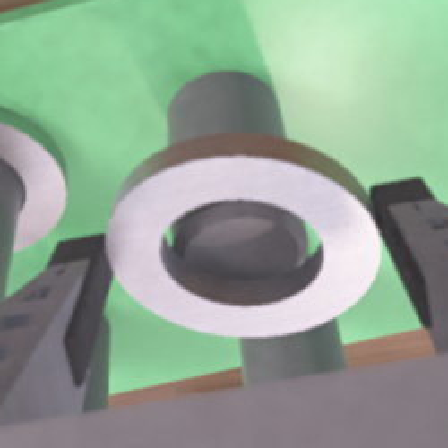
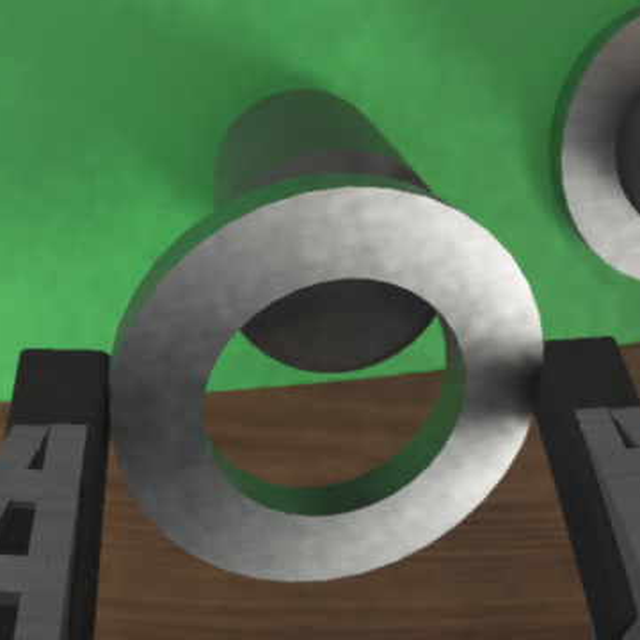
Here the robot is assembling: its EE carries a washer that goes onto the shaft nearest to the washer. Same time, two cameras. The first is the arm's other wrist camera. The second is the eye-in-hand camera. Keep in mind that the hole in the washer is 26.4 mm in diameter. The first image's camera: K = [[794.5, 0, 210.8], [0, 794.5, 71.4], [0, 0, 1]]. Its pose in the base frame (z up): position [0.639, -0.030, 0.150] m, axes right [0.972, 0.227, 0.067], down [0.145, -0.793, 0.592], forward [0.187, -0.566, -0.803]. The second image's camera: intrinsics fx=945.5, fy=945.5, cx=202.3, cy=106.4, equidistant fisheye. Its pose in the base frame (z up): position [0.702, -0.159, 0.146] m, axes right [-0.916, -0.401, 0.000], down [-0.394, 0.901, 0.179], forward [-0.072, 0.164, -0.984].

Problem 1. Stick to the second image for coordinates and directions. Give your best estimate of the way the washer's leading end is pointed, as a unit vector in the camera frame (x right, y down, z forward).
[-0.13, -0.18, 0.98]

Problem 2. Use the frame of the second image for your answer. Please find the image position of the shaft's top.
(340, 272)

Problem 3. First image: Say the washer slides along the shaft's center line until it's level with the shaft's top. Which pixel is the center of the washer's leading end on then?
(240, 216)

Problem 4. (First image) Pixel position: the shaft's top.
(241, 258)

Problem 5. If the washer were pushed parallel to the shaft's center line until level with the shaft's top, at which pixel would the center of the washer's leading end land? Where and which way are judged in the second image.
(321, 367)

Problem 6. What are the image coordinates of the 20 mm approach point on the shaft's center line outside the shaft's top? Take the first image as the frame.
(253, 358)

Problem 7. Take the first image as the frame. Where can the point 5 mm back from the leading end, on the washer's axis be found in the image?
(241, 253)

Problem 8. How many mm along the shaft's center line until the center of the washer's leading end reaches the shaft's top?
3 mm

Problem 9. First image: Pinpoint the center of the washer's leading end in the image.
(242, 229)

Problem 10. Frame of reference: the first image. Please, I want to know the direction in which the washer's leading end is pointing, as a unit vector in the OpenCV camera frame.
[0.06, -0.61, 0.79]

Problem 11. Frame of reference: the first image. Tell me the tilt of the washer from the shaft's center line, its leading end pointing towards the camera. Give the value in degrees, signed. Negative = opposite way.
0

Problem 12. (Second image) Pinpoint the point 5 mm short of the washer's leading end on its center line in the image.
(337, 402)

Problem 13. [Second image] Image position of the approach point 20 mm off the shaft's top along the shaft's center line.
(374, 357)

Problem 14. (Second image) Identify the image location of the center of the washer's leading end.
(324, 379)

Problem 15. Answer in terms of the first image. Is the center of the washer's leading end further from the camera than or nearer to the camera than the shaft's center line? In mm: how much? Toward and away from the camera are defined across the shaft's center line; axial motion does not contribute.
nearer, 11 mm

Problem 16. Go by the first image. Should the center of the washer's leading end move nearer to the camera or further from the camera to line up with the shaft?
further

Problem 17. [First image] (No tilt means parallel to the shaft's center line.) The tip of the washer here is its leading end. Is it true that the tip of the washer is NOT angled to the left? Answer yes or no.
yes

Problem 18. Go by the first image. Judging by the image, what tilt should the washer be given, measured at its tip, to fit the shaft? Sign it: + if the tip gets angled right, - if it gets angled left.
-7°

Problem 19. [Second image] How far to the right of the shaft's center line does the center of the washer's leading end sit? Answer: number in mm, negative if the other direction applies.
-5

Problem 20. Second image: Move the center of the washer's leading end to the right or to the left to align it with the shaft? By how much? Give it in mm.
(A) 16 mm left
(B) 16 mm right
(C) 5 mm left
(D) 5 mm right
D

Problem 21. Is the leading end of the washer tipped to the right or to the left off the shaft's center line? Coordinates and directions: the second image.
left

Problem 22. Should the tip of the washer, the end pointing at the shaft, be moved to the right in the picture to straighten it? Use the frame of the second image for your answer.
Yes
